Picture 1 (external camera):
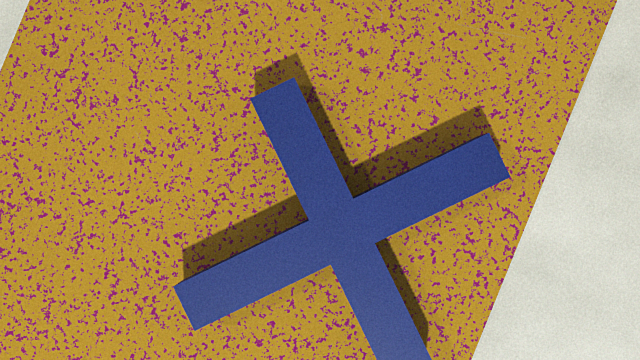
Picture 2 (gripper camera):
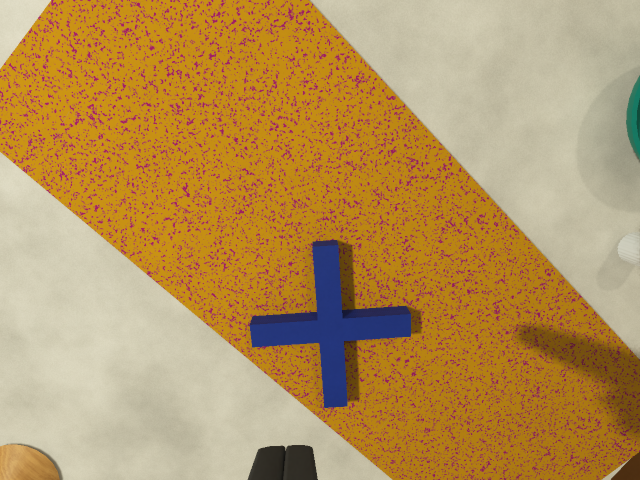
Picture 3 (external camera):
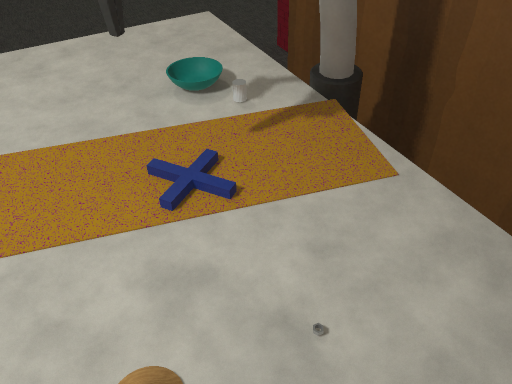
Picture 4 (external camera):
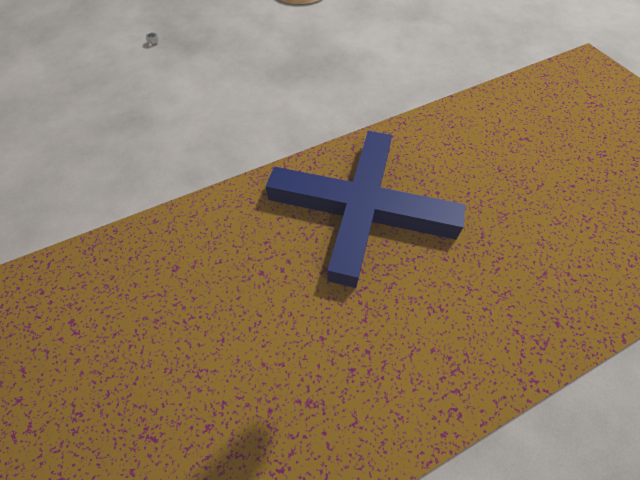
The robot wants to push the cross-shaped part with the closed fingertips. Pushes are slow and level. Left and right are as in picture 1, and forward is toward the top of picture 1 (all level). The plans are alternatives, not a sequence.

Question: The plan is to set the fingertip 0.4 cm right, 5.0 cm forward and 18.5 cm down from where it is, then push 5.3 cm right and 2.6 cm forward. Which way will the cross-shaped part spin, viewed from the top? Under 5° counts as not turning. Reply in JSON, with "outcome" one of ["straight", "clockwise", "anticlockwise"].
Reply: {"outcome": "clockwise"}

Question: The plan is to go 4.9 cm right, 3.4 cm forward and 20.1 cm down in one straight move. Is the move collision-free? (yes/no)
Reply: no

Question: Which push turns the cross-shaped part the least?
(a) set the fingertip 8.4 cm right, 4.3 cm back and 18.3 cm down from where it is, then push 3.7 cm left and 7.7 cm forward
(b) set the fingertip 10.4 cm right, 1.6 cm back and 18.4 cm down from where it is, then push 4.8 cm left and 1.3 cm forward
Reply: (a)
